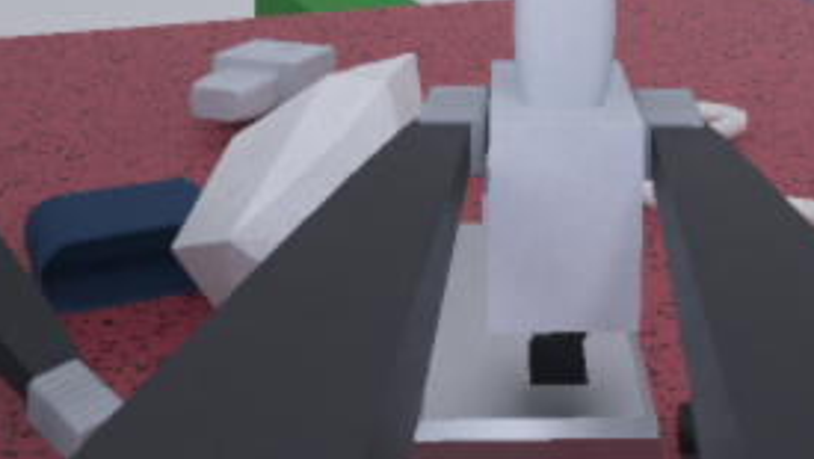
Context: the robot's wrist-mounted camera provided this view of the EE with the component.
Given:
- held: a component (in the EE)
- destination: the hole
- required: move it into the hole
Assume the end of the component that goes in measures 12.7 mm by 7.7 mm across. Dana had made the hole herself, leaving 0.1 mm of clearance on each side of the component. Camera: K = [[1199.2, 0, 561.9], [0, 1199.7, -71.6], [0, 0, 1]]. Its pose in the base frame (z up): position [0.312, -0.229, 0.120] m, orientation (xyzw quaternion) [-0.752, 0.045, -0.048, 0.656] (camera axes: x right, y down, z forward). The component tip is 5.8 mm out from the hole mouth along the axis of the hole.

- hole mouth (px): (557, 361)
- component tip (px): (557, 321)
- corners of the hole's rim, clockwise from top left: (527, 339), (582, 338), (589, 384), (529, 385)
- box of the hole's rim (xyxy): [527, 338, 589, 385]
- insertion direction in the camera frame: [-0.01, 0.99, 0.14]
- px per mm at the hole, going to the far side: 3.5
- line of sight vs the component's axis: 64 degrees
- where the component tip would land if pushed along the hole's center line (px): (557, 361)
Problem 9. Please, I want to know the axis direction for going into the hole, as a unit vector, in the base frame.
[0.00, 0.00, -1.00]
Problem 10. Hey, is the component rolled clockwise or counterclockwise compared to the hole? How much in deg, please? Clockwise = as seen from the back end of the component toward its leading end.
0 degrees
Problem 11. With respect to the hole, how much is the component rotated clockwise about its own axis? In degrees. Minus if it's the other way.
0
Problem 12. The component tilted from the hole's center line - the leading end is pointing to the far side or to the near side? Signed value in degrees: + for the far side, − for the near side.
0
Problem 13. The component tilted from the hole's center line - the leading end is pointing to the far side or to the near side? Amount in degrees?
0 degrees
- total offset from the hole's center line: 0.1 mm
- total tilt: 0 degrees
